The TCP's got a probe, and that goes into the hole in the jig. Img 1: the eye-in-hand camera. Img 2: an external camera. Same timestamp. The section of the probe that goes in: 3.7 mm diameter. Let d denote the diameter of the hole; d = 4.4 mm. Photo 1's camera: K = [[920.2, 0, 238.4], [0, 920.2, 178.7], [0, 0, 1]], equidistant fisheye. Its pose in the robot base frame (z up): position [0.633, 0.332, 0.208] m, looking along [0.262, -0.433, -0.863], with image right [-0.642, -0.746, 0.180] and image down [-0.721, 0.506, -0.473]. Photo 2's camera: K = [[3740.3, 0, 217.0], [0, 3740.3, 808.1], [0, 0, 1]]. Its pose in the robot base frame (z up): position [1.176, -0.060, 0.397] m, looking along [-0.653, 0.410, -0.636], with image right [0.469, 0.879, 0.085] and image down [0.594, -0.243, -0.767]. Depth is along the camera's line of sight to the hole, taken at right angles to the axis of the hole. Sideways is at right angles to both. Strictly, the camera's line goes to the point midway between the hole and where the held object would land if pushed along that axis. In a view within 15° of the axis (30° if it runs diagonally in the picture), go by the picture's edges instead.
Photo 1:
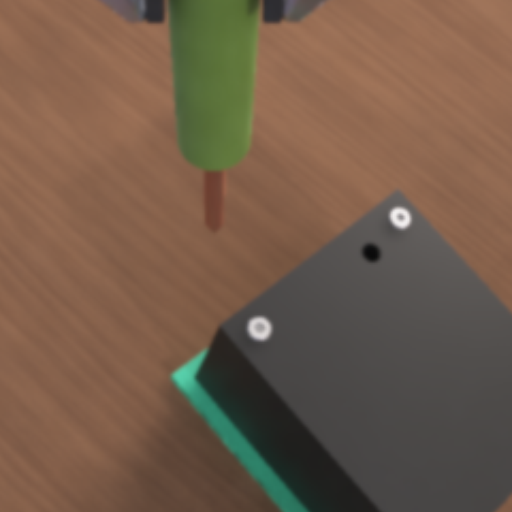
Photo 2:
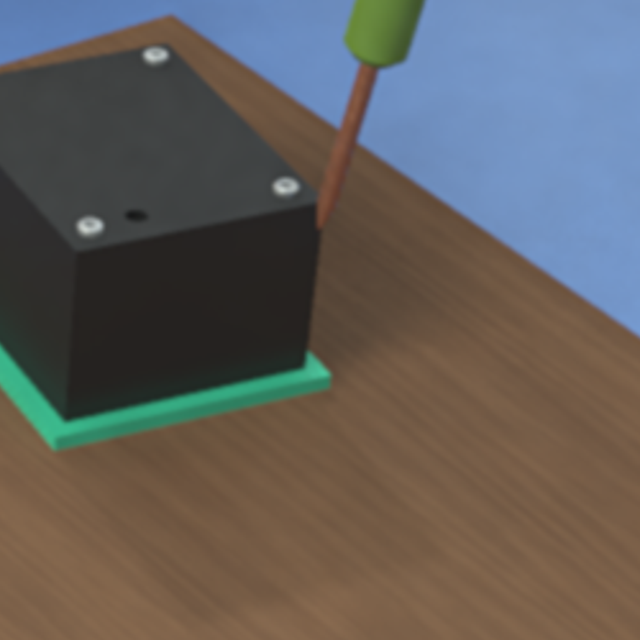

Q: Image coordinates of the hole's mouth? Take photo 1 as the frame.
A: [371, 252]

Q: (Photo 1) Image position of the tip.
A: [214, 232]

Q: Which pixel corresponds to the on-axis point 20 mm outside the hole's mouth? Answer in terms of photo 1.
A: [402, 210]

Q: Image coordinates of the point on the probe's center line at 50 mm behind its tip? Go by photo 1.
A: [213, 99]

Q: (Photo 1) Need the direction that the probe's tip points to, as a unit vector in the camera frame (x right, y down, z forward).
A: [-0.02, 0.45, 0.89]

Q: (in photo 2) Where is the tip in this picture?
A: [319, 228]

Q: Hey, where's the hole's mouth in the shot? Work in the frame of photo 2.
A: [136, 215]

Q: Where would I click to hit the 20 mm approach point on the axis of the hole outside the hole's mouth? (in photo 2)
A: [144, 119]

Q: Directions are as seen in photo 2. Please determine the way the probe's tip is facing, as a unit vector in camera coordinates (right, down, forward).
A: [-0.24, 0.74, 0.62]

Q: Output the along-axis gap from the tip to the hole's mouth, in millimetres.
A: 4 mm

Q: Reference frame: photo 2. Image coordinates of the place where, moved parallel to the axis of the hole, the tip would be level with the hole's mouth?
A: [316, 249]

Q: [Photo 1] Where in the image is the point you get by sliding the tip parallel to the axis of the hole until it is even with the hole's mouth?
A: [210, 241]

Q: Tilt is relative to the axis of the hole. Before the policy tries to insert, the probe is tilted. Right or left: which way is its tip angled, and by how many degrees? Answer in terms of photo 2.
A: Left, 9 degrees

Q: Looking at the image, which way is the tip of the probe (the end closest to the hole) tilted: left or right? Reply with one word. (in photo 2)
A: left

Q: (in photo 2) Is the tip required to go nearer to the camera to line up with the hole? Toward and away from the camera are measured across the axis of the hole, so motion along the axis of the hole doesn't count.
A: No

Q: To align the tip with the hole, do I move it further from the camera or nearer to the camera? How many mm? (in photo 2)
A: Further, 5 mm

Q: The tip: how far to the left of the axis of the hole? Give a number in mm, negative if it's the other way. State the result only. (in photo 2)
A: -34

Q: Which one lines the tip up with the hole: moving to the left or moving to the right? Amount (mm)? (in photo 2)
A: Left, 34 mm

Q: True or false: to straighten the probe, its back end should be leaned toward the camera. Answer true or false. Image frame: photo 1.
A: false

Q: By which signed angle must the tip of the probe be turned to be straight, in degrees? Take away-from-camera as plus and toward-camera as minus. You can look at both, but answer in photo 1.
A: -6°

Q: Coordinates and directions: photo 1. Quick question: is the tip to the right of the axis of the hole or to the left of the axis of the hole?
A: Left

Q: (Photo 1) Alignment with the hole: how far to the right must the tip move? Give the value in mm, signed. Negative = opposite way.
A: 30
